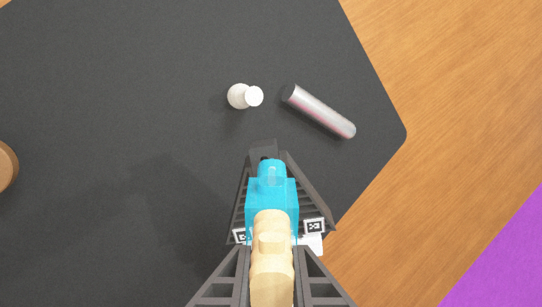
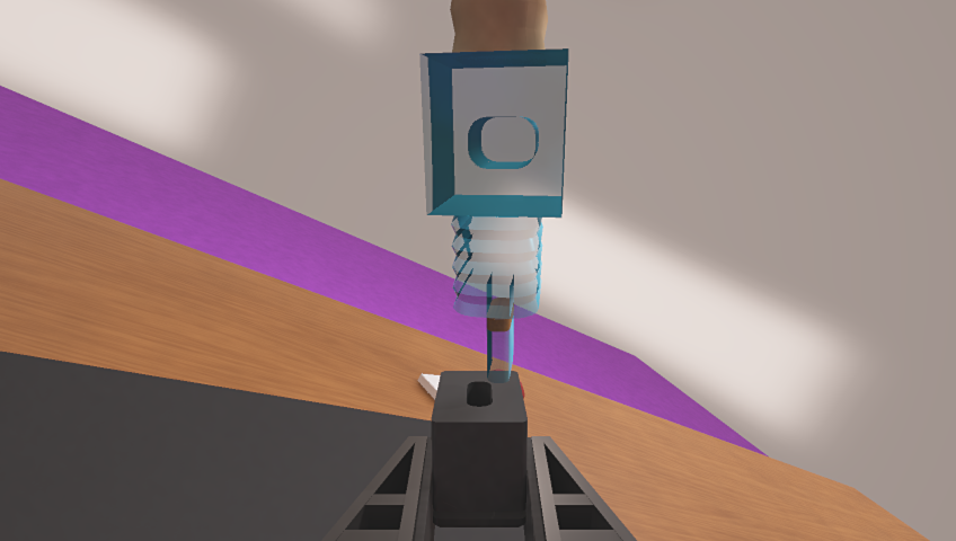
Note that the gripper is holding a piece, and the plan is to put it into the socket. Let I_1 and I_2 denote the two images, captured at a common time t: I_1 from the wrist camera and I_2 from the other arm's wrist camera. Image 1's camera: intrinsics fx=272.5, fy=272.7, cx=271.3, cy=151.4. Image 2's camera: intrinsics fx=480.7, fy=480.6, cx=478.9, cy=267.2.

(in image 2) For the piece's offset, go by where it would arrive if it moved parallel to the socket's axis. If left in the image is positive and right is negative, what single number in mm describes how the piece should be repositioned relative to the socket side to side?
+4.7 mm
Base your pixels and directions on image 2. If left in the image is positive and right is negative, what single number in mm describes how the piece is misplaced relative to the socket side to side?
-4.7 mm
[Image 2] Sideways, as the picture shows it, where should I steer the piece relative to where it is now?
Further left
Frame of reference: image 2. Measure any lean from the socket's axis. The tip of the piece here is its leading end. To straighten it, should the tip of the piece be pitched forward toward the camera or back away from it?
The tip should be pitched forward toward the camera.
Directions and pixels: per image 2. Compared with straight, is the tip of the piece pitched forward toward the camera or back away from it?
The tip is pitched back away from the camera.
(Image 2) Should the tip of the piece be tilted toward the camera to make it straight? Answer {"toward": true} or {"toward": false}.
{"toward": true}
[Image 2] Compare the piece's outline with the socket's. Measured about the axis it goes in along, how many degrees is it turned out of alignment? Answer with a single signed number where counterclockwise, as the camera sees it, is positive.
-9 degrees
